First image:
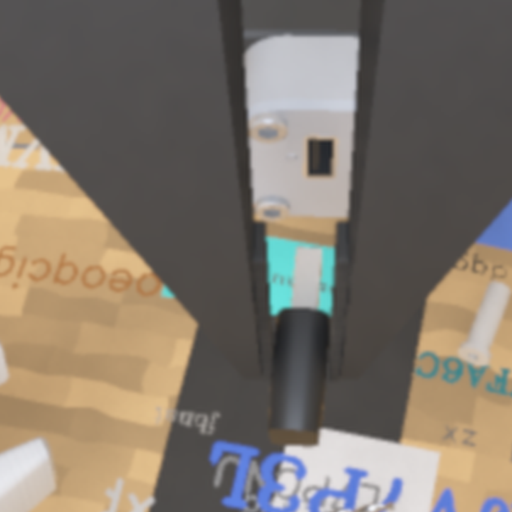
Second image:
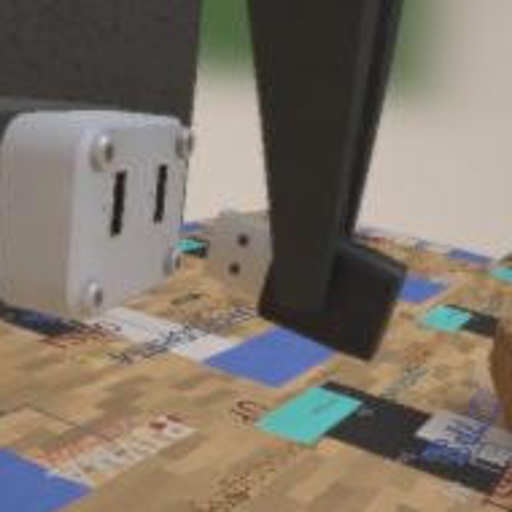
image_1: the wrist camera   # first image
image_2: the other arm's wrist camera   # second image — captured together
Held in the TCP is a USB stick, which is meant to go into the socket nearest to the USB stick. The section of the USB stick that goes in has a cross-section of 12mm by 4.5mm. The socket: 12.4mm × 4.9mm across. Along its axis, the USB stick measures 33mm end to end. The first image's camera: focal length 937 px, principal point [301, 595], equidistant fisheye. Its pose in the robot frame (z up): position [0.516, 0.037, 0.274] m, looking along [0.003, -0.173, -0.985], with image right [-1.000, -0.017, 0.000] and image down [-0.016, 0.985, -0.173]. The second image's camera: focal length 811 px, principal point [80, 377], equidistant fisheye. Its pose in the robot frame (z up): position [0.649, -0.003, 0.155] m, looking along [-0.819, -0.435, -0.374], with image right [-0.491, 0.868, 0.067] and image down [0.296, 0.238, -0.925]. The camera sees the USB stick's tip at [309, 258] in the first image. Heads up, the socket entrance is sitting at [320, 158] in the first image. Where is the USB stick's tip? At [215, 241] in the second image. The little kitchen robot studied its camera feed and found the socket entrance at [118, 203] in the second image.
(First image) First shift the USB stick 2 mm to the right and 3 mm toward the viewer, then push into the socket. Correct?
Not yet. Swing the USB stick's rear end 3.7 deg to the right and 9.9 deg toward the viewer, pivoting on its tip. Then make that move, and push it straight in.
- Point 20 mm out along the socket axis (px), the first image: [319, 247]
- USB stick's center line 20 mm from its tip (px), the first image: [300, 365]
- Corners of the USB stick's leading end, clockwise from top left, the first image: [296, 245], [322, 247], [321, 270], [297, 269]
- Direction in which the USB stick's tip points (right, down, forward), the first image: [0.08, -1.00, 0.00]
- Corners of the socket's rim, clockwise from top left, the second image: [114, 171], [126, 169], [121, 233], [109, 237]
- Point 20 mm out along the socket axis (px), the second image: [218, 220]
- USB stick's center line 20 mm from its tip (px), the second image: [318, 284]
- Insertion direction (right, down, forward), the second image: [-0.87, -0.24, 0.43]
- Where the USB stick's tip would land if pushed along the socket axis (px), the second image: [112, 222]
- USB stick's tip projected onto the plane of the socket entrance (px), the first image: [310, 168]
